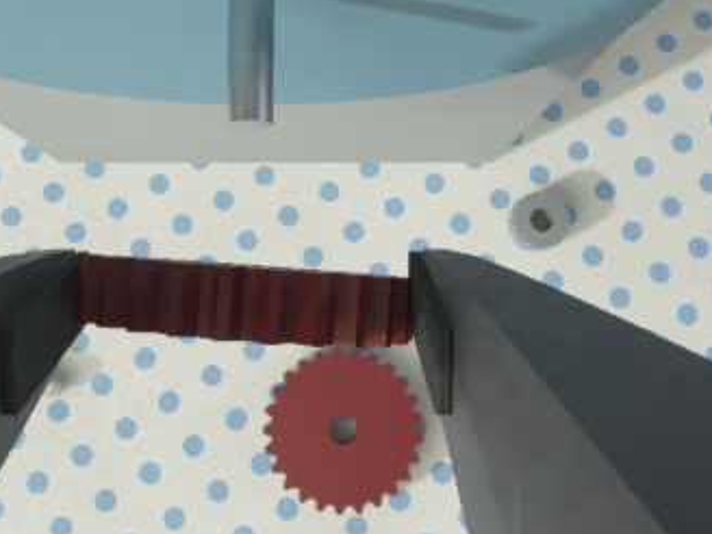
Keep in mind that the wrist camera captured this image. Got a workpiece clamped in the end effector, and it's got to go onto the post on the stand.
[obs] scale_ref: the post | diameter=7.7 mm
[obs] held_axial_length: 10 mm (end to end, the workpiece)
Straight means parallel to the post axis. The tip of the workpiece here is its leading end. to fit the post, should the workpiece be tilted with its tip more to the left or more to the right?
left
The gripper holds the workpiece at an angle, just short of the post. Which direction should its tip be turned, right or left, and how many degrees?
Left, 4 degrees
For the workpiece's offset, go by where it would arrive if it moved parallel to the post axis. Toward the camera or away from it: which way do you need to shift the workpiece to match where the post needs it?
Toward
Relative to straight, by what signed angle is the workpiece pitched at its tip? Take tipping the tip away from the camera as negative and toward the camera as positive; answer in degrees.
+5°
